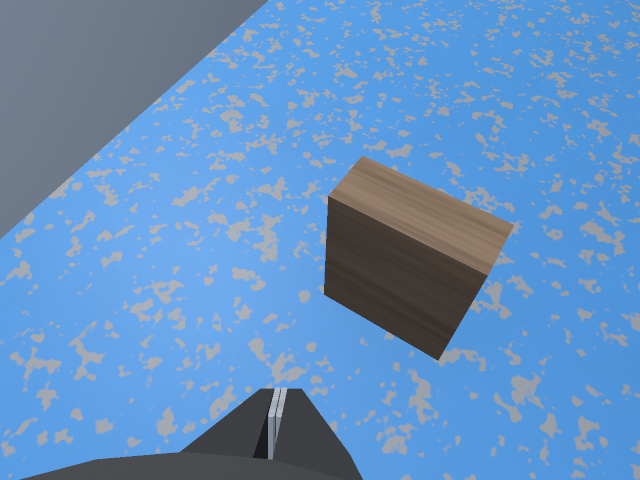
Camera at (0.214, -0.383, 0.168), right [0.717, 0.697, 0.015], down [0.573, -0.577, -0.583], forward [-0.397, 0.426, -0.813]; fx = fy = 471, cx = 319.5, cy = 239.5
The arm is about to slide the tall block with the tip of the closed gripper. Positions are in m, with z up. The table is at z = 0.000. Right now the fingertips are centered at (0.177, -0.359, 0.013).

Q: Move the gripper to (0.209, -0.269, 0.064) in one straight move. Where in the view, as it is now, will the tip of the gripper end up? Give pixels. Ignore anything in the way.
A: (574, 212)

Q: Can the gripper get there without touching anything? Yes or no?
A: No
